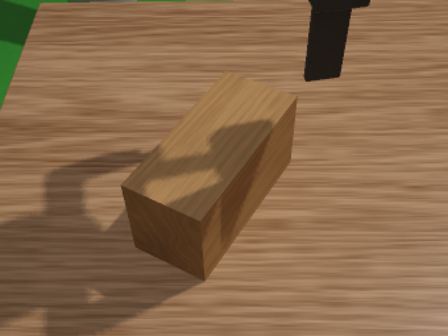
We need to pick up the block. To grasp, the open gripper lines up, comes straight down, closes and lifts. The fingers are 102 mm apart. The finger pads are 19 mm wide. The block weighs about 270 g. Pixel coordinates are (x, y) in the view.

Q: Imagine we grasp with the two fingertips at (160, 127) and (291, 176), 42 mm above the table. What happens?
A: It's held firmly, and lifts cleanly.
